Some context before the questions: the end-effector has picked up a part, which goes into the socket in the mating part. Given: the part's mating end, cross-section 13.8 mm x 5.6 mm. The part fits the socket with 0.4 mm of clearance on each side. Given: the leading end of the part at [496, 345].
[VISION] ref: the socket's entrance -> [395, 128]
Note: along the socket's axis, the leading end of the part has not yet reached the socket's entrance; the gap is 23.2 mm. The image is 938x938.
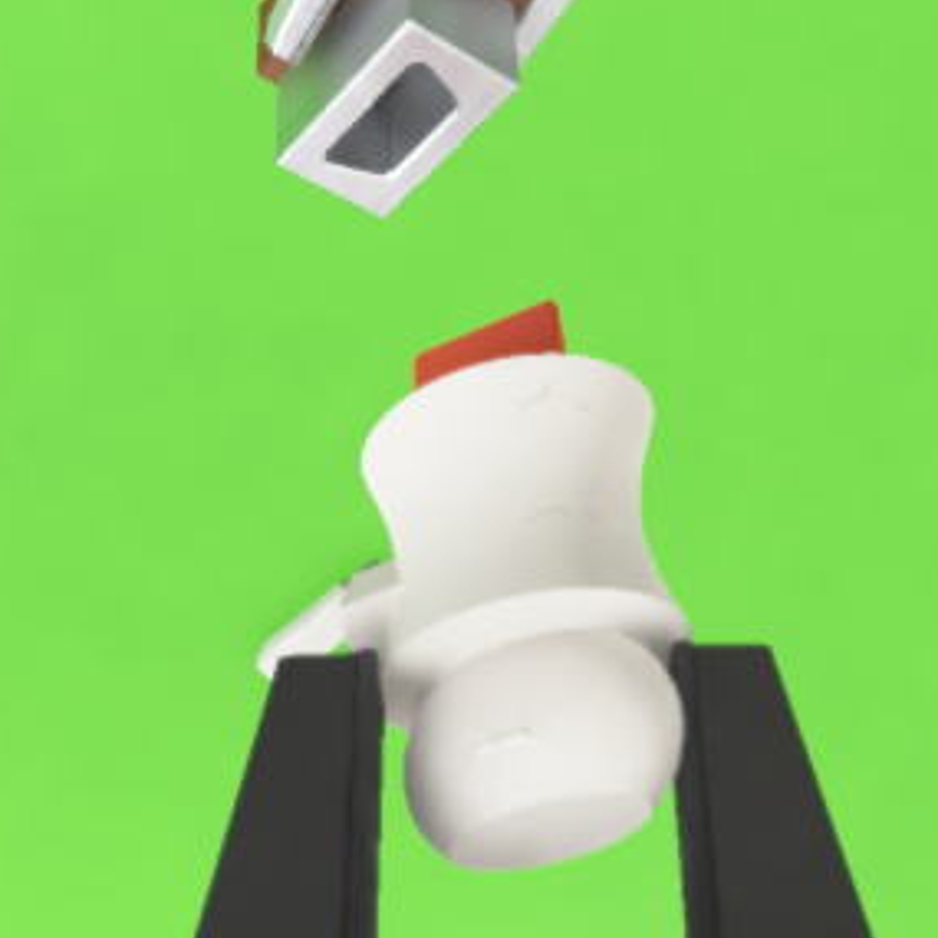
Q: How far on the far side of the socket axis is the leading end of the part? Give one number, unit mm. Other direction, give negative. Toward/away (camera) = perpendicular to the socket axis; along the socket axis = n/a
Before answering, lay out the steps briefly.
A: Tip at [496, 345], socket at [395, 128]
Gap along the axis ≈ 23.2 mm
Pushed straight in, it lands at [483, 153]
Its miss has a component of 28.1 px away from the camera
Scale that way ≈ 8.14 px/mm
Offset = 28.1 / 8.14 = 3.5 mm
=> +3.5
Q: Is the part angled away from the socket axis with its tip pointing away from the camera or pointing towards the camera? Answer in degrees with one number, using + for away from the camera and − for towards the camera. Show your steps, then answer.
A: Tip at [496, 345]
30 mm back along its center line: [528, 641]
If it were straight, that would be at [516, 649]
The difference has a component of 7.1 px towards the camera
At about 6.81 px/mm, that's 7.1 / 6.81 = 1.0 mm
Its back end leans asin(1.0 / 30) = 2° that way, so its tip points away from the camera
=> +2
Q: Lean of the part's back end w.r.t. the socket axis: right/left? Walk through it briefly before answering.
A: Tip at [496, 345]
30 mm back along its center line: [528, 641]
If it were straight, that would be at [516, 649]
The difference has a component of 11.9 px right
At about 13.32 px/mm, that's 11.9 / 13.32 = 0.9 mm
Its back end leans asin(0.9 / 30) = 2° that way, so its tip points left
=> right
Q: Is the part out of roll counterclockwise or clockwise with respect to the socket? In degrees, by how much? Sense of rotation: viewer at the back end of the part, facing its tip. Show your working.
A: Across its tip, its midline runs from [430, 372] to [563, 317]
Matched to the socket, that would run from [450, 386] to [544, 301]
So it's rolled about 24° clockwise
=> clockwise, 24°
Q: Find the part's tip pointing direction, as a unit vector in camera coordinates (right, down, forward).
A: [-0.09, -0.80, 0.60]
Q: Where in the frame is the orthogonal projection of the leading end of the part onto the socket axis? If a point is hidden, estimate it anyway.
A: [400, 322]
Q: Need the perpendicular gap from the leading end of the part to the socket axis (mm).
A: 8.6 mm
